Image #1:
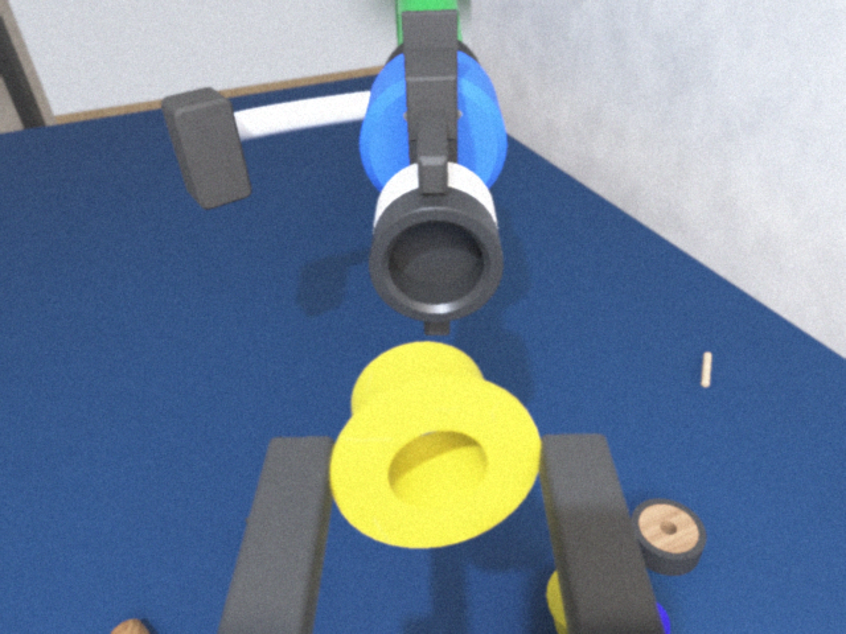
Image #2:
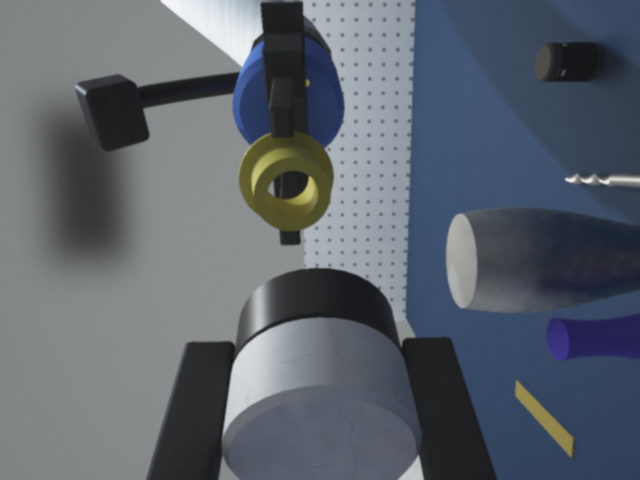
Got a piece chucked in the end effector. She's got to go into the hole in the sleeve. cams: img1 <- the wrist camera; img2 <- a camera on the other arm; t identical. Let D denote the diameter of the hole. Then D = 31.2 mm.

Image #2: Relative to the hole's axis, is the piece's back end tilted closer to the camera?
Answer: no

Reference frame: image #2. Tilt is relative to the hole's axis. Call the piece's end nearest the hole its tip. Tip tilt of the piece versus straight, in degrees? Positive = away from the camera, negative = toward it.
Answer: -10°

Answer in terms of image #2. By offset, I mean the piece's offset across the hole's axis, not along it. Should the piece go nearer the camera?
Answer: No

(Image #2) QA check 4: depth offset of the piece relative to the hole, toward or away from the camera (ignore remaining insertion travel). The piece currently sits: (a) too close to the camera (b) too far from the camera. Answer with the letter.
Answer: a

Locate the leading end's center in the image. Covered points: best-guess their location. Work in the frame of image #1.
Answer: (419, 400)

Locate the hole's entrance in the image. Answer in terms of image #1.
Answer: (436, 269)

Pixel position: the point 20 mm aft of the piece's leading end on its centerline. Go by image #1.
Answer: (434, 458)

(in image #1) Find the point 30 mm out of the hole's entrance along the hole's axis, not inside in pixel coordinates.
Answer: (437, 324)

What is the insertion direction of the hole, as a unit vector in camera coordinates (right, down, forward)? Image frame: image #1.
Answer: [0.01, -0.59, 0.81]

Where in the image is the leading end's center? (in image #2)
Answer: (292, 195)

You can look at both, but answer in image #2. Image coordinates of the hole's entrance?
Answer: (316, 327)

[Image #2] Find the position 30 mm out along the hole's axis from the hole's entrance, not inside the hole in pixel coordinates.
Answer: (313, 262)

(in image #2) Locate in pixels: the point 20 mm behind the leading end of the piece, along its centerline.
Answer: (287, 180)

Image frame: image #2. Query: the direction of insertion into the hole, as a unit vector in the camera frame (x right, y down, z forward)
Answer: [0.04, 0.57, -0.82]

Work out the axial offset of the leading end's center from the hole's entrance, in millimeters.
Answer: 68.6 mm

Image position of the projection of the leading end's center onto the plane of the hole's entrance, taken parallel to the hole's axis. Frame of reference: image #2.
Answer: (291, 317)

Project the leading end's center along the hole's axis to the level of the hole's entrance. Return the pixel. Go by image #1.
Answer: (421, 250)
